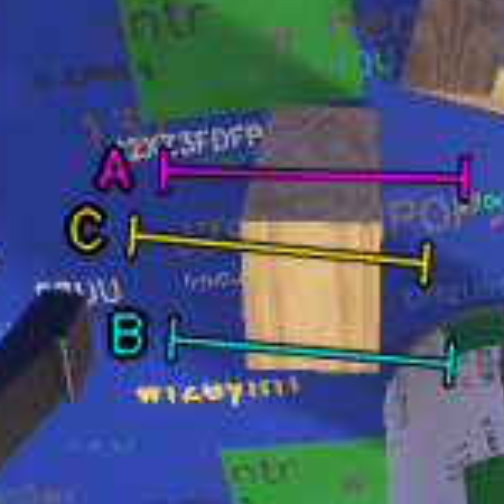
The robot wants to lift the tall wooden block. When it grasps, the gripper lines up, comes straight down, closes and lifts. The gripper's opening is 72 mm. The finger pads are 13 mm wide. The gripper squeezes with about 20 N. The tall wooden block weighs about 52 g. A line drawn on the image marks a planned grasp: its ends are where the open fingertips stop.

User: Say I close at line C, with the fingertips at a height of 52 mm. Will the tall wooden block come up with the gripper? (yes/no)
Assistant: yes
